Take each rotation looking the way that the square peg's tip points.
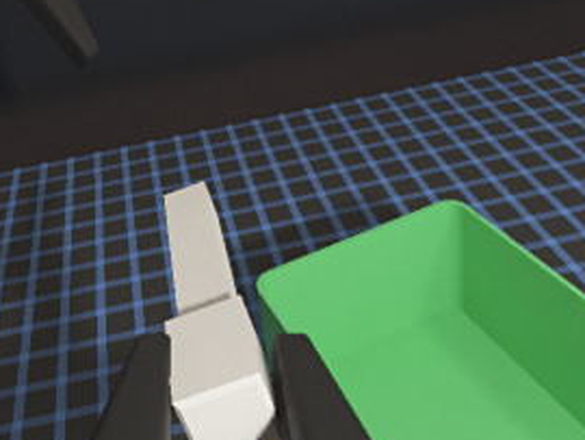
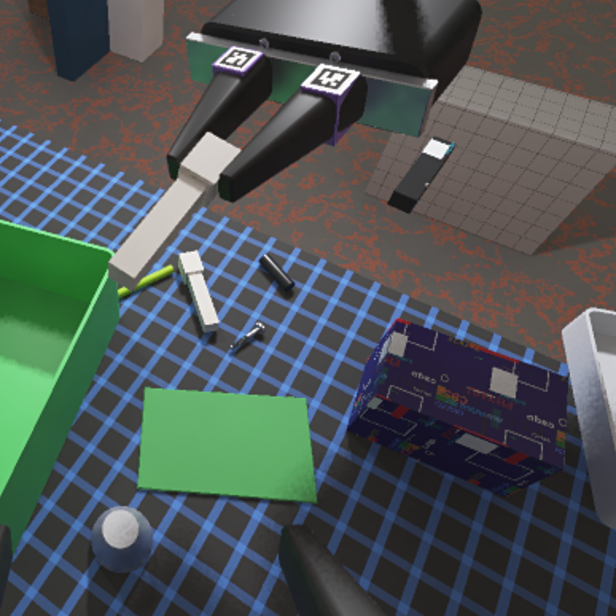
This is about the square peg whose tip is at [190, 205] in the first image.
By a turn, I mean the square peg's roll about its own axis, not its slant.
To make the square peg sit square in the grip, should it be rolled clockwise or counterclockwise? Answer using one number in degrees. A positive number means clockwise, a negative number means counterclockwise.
20
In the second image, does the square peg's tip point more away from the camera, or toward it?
toward
